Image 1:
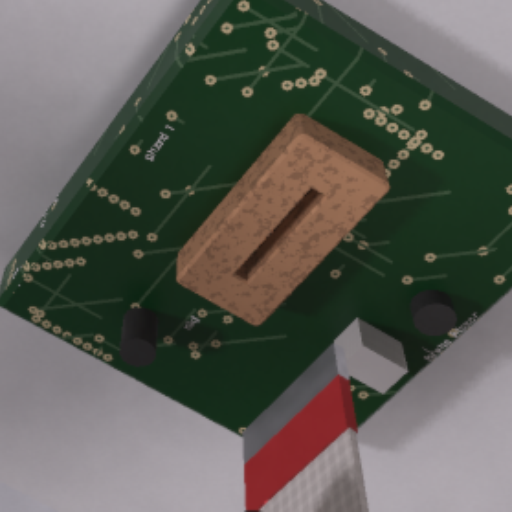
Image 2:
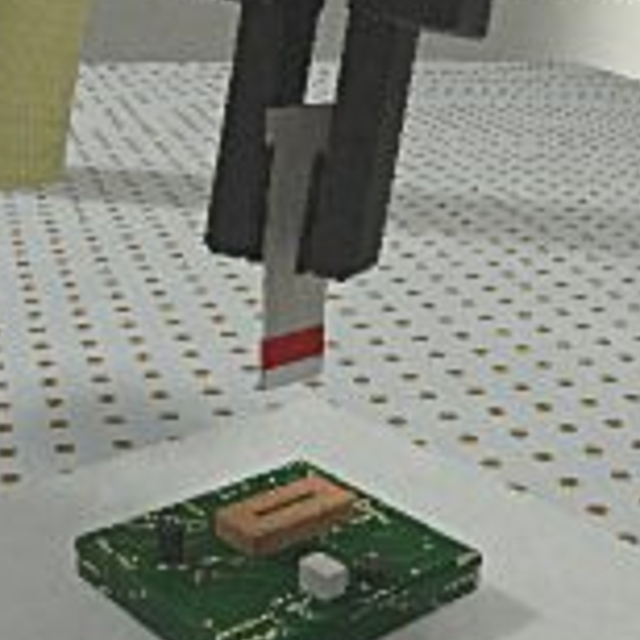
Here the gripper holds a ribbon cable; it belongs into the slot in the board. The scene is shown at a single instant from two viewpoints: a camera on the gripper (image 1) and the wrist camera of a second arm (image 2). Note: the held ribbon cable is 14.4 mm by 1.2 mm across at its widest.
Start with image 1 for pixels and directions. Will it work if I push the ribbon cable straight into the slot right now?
Yes. It's lined up and straight, so slide it straight in.

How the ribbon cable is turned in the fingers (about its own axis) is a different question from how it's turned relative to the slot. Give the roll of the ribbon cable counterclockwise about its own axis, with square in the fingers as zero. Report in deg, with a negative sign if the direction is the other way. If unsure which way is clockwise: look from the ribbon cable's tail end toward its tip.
-30

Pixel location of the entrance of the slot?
[278, 237]

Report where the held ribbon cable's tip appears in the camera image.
[291, 391]

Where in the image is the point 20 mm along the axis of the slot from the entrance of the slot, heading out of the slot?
[289, 358]

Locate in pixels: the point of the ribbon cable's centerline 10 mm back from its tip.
[299, 477]

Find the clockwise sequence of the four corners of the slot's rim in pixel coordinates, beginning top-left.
[311, 189], [325, 197], [247, 282], [234, 275]

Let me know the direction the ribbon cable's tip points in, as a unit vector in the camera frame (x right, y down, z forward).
[0.13, -0.46, 0.88]

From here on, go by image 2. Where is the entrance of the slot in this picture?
[287, 503]

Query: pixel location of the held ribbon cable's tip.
[291, 382]

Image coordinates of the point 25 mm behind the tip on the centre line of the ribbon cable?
[296, 250]

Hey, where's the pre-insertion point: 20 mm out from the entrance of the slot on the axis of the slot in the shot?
[290, 406]

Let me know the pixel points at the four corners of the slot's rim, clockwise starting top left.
[253, 512], [313, 490], [319, 493], [259, 516]

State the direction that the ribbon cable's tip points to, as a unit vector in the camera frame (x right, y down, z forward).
[-0.02, 0.95, 0.33]

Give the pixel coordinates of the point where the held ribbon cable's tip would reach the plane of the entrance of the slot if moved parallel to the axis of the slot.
[286, 502]

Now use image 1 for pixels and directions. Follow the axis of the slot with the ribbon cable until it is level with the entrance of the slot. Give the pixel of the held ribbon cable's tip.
[277, 235]
